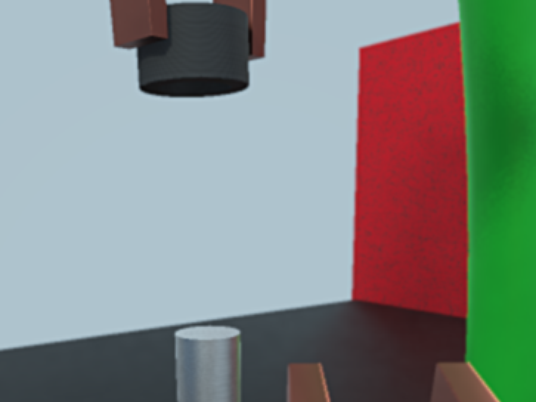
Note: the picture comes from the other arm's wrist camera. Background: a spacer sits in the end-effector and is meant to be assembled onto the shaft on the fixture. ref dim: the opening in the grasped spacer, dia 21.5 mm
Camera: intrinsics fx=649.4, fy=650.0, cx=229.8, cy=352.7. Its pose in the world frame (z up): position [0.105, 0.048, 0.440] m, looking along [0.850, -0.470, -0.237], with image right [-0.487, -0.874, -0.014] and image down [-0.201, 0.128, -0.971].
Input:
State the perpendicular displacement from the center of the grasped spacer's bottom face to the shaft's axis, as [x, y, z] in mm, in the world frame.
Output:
[-1.6, -1.8, 0.0]
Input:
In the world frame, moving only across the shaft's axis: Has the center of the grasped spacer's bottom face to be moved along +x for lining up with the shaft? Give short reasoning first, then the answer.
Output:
Move right ≈ 2.3 mm, along [-0.45, -0.89, 0.00]
Move to the far side ≈ -0.6 mm, along [0.89, -0.45, 0.00]
x: 2.3 × -0.45 + -0.6 × 0.89 = -1.6 mm
Final answer: No
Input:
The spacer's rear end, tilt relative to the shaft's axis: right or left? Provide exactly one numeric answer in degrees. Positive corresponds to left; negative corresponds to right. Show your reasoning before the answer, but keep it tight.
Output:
Leading end at (194, 88)
10 mm back along its center line: (192, 52)
If it were straight, that would be at (193, 51)
The difference has a component of 0.6 px left
At about 3.44 px/mm, that's 0.6 / 3.44 = 0.2 mm
Its rear end leans asin(0.2 / 10) = 1° that way, so its leading end points right
Final answer: 1
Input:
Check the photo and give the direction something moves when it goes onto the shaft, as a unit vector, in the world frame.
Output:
[0.00, 0.00, -1.00]
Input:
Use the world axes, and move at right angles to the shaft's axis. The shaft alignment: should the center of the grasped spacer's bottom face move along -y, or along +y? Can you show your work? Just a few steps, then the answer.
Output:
Move right ≈ 2.3 mm, along [-0.45, -0.89, 0.00]
Move to the far side ≈ -0.6 mm, along [0.89, -0.45, 0.00]
y: 2.3 × -0.89 + -0.6 × -0.45 = -1.8 mm
Final answer: -y
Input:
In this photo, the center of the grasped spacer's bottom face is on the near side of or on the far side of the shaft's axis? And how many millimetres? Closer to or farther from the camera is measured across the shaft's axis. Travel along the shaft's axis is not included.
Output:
Unclear from this view: somewhere between 4.0 mm to the near side and 6.0 mm to the far side. A closer look or another angle would help.
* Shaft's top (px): (207, 332)
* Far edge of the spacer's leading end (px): (194, 97)
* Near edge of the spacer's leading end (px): (193, 77)
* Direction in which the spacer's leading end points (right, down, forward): [0.03, 0.98, 0.22]
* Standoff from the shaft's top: 73.3 mm
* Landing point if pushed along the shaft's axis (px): (200, 332)
